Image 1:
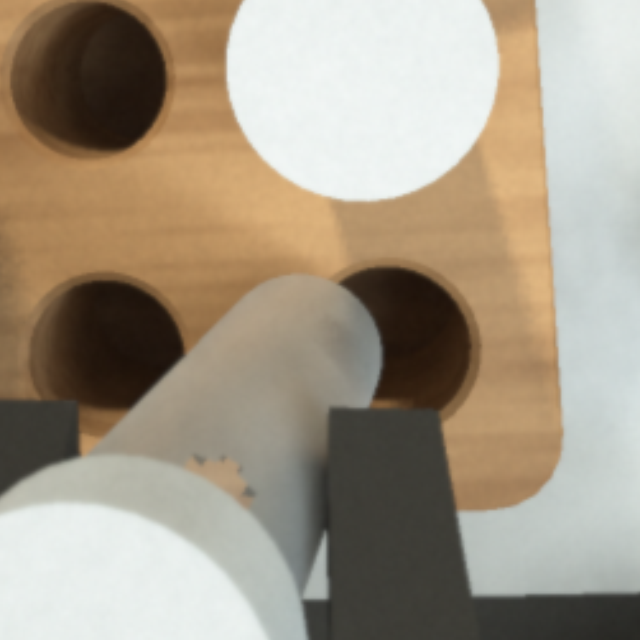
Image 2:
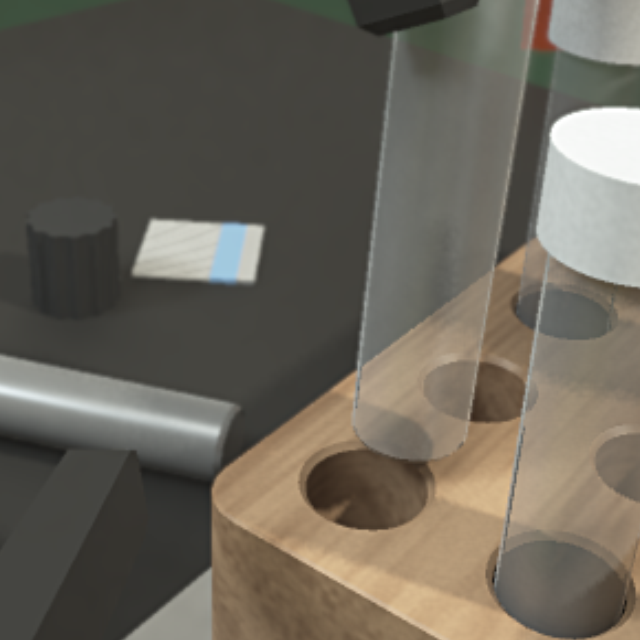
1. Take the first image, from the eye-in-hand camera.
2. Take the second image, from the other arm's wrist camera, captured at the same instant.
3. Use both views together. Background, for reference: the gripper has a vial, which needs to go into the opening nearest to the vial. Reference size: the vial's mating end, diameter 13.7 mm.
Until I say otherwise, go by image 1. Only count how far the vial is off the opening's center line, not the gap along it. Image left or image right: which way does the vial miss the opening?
Image left
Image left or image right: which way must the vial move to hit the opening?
Image right
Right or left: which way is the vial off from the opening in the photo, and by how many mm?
Left, 7 mm
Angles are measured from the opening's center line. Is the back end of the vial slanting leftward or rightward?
It slants leftward.
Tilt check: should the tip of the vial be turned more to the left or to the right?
left
